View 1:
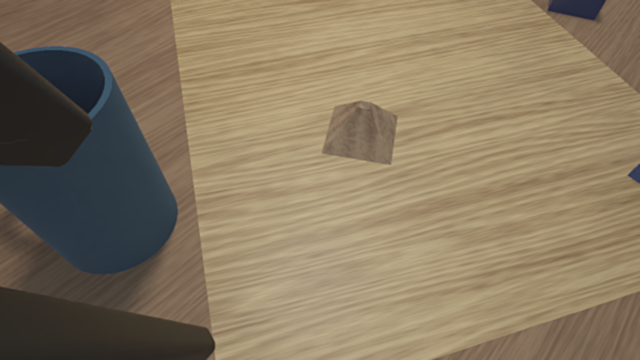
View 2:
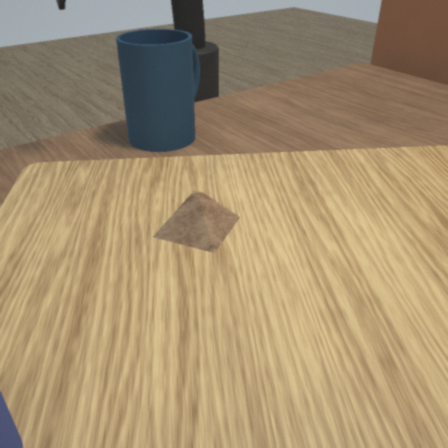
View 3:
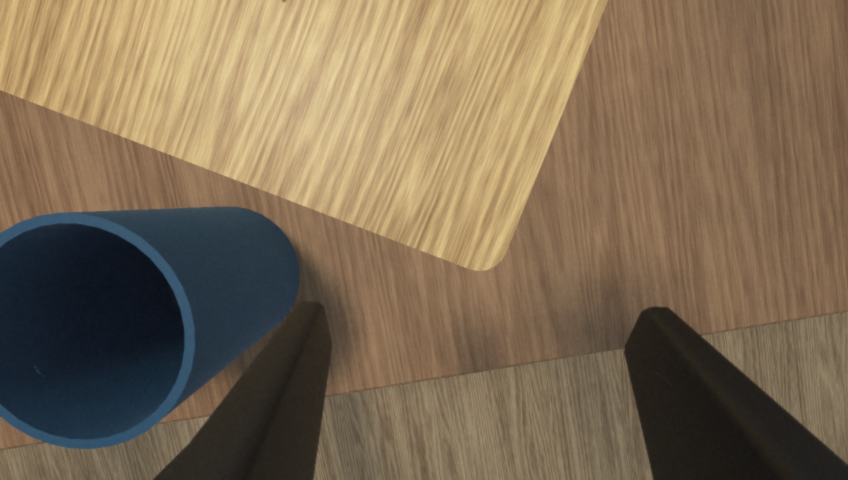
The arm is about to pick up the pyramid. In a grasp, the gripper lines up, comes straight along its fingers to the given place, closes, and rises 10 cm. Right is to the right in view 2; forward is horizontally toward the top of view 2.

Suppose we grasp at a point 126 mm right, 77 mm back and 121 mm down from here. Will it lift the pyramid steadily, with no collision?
No.
